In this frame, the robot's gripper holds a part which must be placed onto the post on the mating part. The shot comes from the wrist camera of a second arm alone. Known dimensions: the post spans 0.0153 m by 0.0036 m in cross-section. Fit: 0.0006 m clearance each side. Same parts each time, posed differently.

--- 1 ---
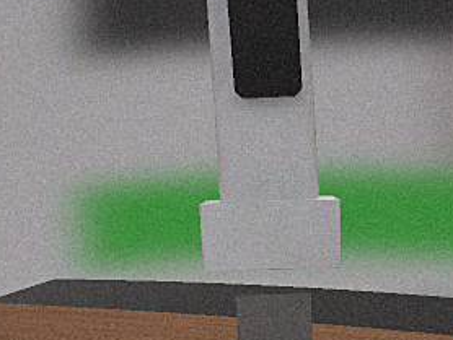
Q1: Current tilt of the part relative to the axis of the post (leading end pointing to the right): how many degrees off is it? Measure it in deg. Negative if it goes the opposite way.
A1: 0.0

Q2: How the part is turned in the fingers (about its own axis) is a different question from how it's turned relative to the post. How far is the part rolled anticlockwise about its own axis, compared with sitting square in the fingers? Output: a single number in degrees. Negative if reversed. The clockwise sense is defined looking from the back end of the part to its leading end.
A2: 0.0

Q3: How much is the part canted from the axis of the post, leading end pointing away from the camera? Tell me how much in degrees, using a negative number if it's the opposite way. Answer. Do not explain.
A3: 0.0

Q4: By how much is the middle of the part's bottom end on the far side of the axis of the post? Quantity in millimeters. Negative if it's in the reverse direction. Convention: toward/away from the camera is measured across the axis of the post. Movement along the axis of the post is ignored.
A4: 0.0

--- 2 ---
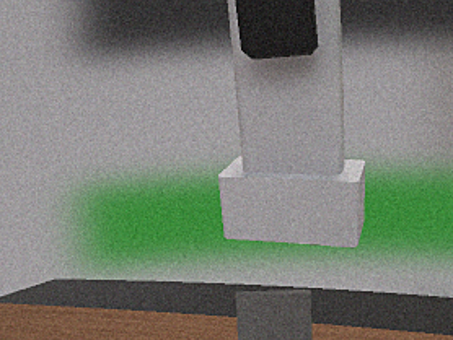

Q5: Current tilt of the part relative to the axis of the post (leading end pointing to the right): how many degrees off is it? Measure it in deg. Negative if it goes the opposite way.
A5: 0.1

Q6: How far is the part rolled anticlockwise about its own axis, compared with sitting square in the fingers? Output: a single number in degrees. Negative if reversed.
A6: 0.6

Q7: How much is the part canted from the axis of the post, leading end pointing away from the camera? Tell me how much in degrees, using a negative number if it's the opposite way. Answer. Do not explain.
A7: 16.9

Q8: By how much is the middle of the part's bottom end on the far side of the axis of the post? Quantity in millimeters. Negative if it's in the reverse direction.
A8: 1.6

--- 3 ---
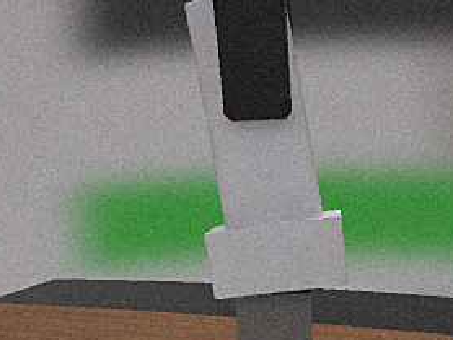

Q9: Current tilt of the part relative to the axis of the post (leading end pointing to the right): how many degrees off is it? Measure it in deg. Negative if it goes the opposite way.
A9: 6.5

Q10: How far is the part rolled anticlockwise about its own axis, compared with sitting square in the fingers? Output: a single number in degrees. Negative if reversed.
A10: 0.0

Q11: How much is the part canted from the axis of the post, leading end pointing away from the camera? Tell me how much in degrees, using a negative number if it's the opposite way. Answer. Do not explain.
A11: 0.0

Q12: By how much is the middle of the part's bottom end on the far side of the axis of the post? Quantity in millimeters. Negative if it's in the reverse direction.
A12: 0.0
